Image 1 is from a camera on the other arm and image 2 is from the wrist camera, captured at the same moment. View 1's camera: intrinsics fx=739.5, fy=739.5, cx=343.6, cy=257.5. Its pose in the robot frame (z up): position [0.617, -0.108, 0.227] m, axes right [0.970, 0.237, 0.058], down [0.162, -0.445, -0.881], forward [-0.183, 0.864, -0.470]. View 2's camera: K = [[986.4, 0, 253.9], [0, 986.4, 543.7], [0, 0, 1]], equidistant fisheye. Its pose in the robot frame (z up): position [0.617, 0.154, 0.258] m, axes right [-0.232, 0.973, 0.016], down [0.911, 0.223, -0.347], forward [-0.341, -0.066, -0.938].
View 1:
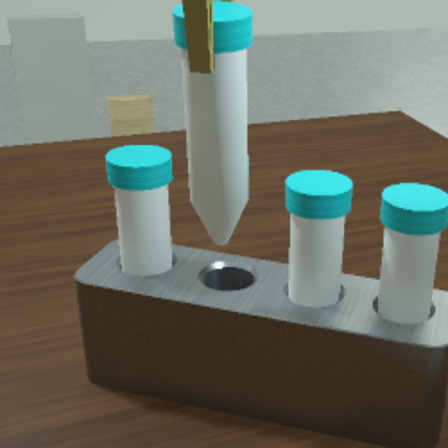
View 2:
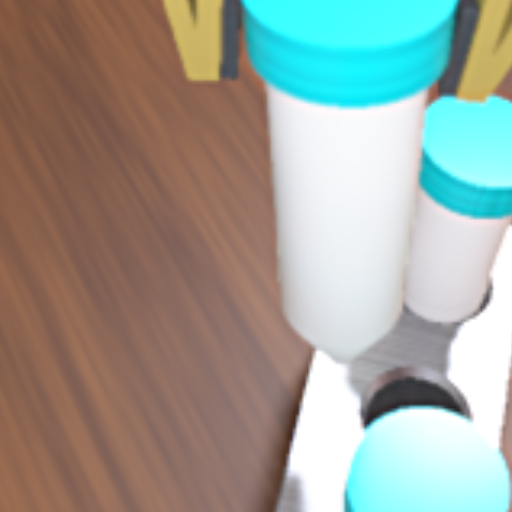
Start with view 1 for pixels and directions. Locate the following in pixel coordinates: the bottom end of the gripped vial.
(220, 241)
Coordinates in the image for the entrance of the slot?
(228, 275)
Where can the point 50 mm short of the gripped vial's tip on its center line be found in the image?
(216, 129)
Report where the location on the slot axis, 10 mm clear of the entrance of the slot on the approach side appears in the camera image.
(228, 256)
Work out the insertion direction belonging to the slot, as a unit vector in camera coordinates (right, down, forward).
[-0.06, 0.88, 0.47]
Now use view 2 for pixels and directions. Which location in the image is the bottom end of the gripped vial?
(340, 353)
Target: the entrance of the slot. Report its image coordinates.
(417, 417)
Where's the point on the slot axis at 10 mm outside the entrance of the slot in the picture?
(424, 396)
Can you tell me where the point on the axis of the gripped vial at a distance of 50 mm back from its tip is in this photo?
(344, 195)
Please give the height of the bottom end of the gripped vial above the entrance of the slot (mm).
27.8 mm
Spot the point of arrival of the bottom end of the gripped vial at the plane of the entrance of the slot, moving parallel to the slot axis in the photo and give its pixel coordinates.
(328, 416)
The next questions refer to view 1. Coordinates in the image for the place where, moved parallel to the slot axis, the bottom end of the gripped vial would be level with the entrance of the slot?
(222, 298)
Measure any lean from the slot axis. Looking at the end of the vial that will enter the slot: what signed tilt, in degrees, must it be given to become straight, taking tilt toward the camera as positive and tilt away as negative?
4°
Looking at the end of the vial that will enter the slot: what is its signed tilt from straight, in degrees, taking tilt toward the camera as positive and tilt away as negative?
-4°
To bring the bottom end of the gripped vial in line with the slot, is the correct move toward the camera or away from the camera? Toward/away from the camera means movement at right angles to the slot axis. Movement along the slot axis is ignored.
away
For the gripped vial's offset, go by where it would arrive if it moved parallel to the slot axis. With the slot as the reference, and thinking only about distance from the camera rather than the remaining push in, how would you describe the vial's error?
Closer to the camera than the target
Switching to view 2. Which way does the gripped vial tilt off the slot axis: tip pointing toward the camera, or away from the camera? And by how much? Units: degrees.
away, 1 degree
